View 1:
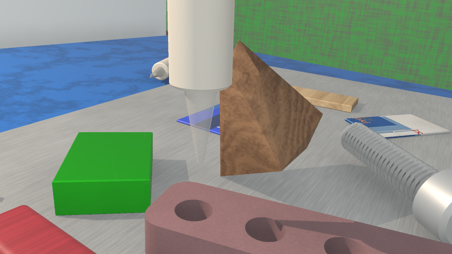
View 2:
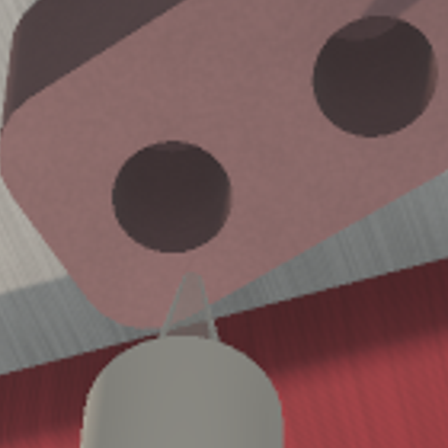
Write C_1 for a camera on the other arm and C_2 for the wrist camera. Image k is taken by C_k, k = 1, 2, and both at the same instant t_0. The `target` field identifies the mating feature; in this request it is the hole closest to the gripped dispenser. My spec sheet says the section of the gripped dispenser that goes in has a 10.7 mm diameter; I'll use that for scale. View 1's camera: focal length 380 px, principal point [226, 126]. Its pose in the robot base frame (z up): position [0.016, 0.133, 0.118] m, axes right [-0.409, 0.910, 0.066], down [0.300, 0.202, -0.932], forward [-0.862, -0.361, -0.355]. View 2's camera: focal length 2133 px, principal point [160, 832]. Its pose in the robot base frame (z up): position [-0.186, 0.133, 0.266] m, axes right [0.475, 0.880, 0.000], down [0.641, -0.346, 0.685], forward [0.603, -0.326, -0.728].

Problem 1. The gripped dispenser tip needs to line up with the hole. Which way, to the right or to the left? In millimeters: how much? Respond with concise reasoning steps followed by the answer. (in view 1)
Tip at [200, 161], hole at [193, 209]
Gap along the axis ≈ 19.6 mm
Pushed straight in, it lands at [198, 212]
Its miss has a component of 4.3 px to the right
Scale that way ≈ 2.86 px/mm
Offset = 4.3 / 2.86 = 1.5 mm
Answer: Left, 1.5 mm
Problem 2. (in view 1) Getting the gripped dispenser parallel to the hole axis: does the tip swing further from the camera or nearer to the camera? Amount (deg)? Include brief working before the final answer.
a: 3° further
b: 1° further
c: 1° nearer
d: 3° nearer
If it were straight, the gripped dispenser would be seen about 64° from end-on
It's seen about 65° from end-on
Its tail end leans 65 - 64 = 1° further from the camera, so its tip points nearer to the camera
Answer: b
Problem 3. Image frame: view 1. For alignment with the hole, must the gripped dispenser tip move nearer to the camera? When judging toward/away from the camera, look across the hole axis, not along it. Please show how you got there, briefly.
View 1: tip at [200, 161], hole at [193, 209]
View 2: tip at [192, 281], hole at [172, 198]
Let g be the gap along the axis, d the offset away from view 1's camera, and s the offset to the right in view 1
s ≈ 1.5 mm
In view 1 it looks 15.6 mm out along the axis: 0.84 g + 0.55 d = 15.6
In view 2 it looks 2.0 mm across the axis (right is positive): -0.82 d + 0.58 s = 2.0
Solving: g = 19.5 mm, d = -1.4 mm
Answer: No
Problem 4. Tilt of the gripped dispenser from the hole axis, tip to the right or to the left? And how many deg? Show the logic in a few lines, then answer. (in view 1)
Tip at [200, 161]
30 mm back along its center line: [200, 72]
If it were straight, that would be at [204, 72]
The difference has a component of 3.7 px to the left
At about 3.31 px/mm, that's 3.7 / 3.31 = 1.1 mm
Its tail end leans asin(1.1 / 30) = 2° that way, so its tip points to the right
Answer: Right, 2°
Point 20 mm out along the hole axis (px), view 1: [195, 158]
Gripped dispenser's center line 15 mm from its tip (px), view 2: [187, 357]
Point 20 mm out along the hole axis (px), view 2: [172, 286]
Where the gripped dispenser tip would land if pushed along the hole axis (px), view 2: [190, 194]
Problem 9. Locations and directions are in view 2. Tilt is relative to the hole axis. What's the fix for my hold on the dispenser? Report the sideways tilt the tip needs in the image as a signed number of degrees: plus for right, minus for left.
-2°
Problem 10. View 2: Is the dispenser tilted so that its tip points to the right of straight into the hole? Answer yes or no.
yes
